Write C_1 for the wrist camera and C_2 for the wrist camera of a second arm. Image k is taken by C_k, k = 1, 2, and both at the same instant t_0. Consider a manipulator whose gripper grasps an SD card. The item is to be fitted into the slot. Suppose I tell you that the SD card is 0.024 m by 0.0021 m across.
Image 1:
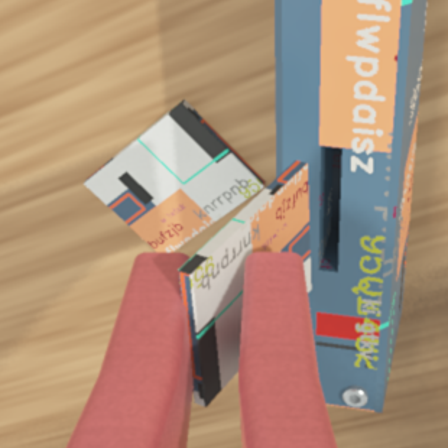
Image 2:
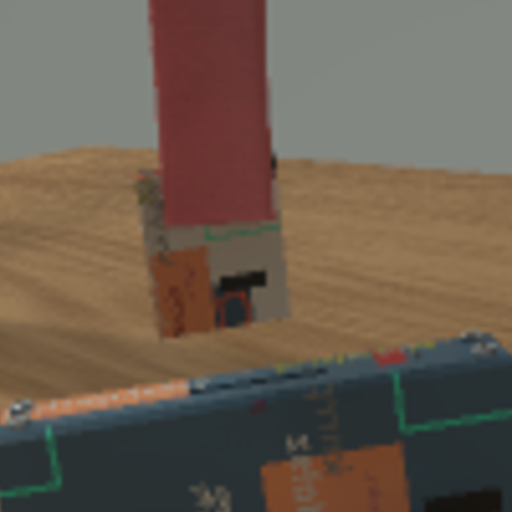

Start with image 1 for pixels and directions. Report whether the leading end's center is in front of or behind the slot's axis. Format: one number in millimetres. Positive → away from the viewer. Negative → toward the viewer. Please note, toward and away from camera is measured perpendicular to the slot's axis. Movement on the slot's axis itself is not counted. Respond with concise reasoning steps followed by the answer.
Image 1: leading end at x=304, y=226, slot at x=329, y=211
Image 2: leading end at x=224, y=326, slot at x=257, y=381
Let g be the gap along the axis, d the offset away from image 1's camera, and s the offset to the right in image 1
s ≈ -3.3 mm
In image 1 it looks 3.5 mm out along the axis: 0.58 g + 0.82 d + 0.01 s = 3.5
In image 2 it looks 10.7 mm out along the axis: 0.97 g - 0.05 d + 0.25 s = 10.7
Solving: g = 11.7 mm, d = -4.0 mm
Answer: -4.0
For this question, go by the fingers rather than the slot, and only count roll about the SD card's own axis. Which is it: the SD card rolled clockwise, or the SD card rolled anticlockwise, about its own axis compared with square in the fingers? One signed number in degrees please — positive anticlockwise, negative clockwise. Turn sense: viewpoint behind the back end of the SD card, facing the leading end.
2
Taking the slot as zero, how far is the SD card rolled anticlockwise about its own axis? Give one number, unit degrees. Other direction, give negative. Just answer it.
2
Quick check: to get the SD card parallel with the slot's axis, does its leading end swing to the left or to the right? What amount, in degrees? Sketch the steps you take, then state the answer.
Leading end at x=304, y=226
30 mm back along its center line: x=200, y=334
If it were straight, that would be at x=262, y=349
The difference has a component of 64.7 px to the left
At about 7.23 px/mm, that's 64.7 / 7.23 = 8.9 mm
Its back end leans asin(8.9 / 30) = 17° that way, so its leading end points to the right
Answer: 17 deg left
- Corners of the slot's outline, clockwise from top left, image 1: x=320, y=145, x=342, y=148, x=338, y=272, x=318, y=270
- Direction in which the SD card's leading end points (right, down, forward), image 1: [0.48, -0.53, 0.70]
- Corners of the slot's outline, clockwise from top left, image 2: x=188, y=390, x=325, y=368, x=327, y=373, x=189, y=394
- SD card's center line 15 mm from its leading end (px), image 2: x=215, y=252
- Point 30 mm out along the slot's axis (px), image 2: x=235, y=219
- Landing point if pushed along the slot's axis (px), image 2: x=233, y=388
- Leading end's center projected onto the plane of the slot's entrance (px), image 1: x=317, y=187
